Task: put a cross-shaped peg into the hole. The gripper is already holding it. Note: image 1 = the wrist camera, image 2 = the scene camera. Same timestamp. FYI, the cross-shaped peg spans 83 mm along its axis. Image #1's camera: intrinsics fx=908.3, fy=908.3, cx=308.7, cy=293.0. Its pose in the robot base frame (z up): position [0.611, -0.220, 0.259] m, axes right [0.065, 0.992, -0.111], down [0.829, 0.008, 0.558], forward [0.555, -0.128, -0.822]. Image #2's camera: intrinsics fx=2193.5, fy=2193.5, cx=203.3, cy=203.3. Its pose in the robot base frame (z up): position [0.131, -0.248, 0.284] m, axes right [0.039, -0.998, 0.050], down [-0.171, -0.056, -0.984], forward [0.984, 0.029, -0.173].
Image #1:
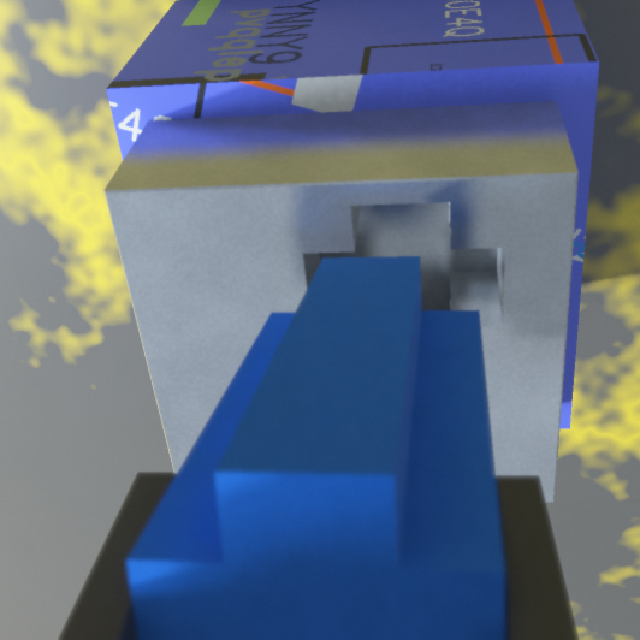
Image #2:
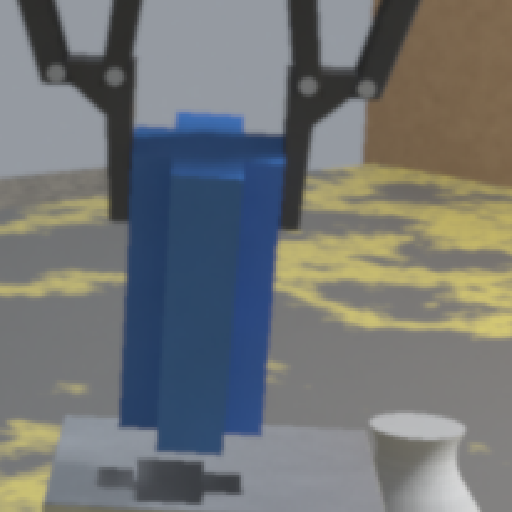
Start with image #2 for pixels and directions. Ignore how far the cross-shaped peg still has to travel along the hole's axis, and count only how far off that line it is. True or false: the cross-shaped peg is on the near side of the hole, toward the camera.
False
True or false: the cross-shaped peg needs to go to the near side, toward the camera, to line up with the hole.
True
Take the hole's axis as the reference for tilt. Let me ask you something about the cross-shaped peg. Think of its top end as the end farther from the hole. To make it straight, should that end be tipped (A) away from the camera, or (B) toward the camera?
A
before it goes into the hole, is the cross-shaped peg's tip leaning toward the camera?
no
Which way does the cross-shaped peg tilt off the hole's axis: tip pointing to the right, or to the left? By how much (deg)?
left, 1 deg
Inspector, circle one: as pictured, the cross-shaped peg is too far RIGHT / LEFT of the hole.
Right
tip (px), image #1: (375, 356)
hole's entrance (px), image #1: (404, 290)
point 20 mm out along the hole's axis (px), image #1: (401, 349)
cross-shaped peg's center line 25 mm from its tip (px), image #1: (363, 410)
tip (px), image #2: (190, 414)
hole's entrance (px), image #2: (169, 480)
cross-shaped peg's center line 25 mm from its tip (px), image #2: (196, 336)
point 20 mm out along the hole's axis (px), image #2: (172, 410)
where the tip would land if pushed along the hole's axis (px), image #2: (187, 478)
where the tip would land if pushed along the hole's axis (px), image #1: (379, 301)
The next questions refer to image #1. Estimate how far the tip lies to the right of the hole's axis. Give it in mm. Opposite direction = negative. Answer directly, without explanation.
-5
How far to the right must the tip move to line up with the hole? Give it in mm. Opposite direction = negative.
5
